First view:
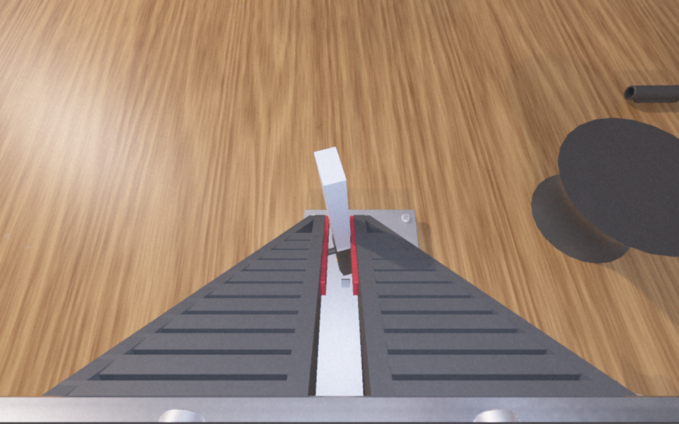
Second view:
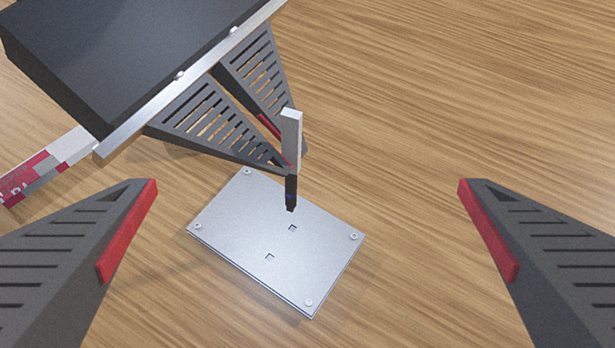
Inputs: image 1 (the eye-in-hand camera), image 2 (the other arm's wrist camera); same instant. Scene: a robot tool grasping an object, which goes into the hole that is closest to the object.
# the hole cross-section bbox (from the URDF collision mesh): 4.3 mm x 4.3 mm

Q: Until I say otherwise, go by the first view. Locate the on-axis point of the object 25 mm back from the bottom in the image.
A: (343, 251)
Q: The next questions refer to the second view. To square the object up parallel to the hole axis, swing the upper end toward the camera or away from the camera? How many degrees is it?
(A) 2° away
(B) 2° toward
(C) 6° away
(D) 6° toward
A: B
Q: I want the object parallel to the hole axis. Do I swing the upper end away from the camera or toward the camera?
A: Toward
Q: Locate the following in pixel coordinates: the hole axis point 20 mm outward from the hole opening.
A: (291, 213)
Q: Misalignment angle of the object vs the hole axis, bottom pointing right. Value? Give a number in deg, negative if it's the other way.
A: -3
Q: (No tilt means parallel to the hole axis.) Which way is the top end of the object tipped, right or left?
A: It's tipped right.
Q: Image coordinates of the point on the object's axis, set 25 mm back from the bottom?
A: (290, 184)
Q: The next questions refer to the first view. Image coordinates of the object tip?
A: (346, 270)
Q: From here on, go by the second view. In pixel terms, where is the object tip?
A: (290, 209)
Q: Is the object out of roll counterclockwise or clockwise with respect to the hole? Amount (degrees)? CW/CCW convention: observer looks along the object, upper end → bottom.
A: Unclear from this view: probably between 8° clockwise and 21° counterclockwise. A closer look or another angle would help.
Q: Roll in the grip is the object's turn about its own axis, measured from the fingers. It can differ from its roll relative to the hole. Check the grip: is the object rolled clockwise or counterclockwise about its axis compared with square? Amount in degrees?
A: Hard to tell from this view: somewhere between 6° clockwise and 23° counterclockwise. A closer look or another angle would help.
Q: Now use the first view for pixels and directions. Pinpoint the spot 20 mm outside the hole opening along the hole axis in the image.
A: (346, 273)
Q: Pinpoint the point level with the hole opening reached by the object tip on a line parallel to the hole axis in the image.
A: (345, 283)
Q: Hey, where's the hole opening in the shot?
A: (345, 283)
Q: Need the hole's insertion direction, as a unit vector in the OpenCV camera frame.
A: [0.00, 0.42, 0.91]
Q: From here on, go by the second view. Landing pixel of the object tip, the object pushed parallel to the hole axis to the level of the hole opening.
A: (292, 228)
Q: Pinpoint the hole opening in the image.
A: (292, 228)
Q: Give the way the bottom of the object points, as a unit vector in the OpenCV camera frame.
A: [-0.04, 0.58, 0.81]
